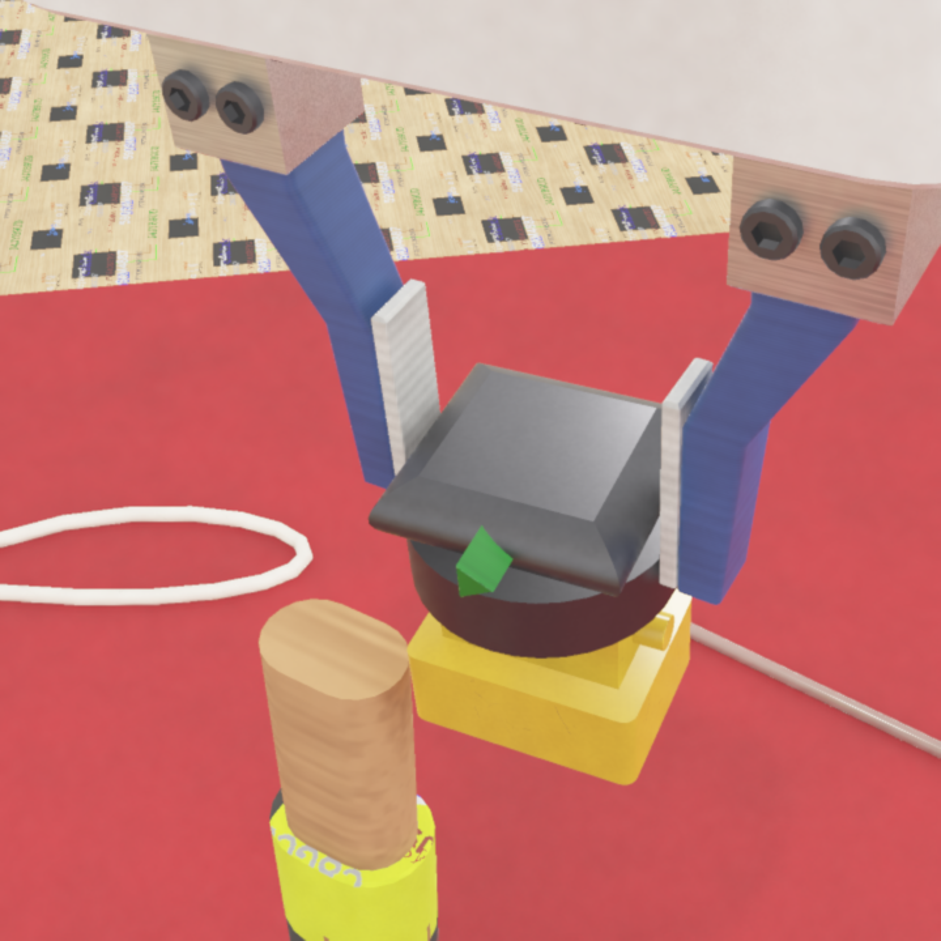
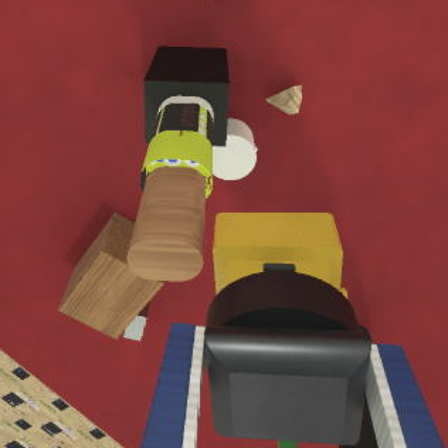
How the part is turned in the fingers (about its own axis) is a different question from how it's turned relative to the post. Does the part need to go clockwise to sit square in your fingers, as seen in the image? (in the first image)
Yes
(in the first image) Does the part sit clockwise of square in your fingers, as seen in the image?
No
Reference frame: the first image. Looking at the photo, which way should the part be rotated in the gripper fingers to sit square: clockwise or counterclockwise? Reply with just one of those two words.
clockwise
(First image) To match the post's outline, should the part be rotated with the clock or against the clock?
with
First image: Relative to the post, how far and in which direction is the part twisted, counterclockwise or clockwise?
It's twisted 5.4° counterclockwise.
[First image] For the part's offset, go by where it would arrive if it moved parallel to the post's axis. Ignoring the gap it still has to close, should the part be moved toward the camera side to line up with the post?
No
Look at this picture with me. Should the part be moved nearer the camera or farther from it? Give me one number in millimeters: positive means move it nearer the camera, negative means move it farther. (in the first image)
-10.6 mm
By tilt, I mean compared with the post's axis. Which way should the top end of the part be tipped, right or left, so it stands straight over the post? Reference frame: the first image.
It should be tipped right.
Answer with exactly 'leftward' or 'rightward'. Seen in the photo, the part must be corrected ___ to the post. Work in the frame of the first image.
leftward
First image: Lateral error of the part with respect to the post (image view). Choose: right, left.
Right
